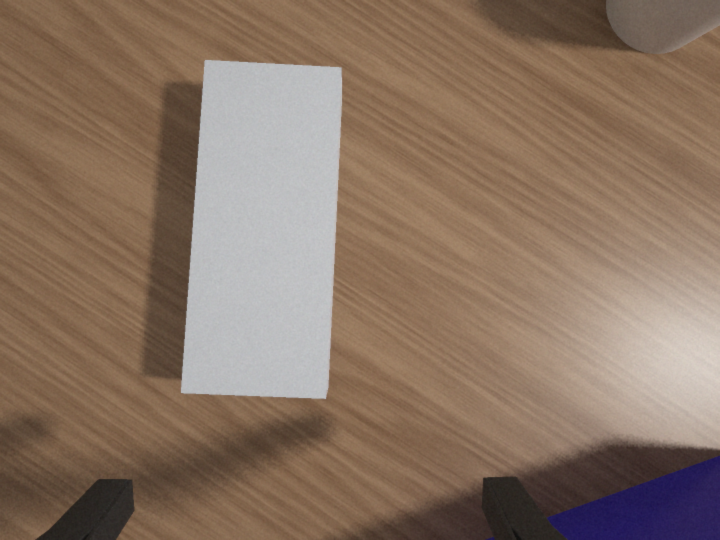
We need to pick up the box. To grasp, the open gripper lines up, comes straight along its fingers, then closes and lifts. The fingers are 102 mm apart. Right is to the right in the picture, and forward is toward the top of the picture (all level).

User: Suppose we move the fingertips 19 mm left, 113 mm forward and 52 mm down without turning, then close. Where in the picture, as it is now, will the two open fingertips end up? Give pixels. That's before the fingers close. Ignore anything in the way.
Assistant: (146, 165) and (397, 167)

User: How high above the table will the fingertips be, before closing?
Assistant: 19 mm

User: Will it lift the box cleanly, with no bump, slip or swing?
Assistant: Yes.

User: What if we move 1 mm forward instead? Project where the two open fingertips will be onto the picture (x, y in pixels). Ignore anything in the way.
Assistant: (135, 491) and (483, 489)
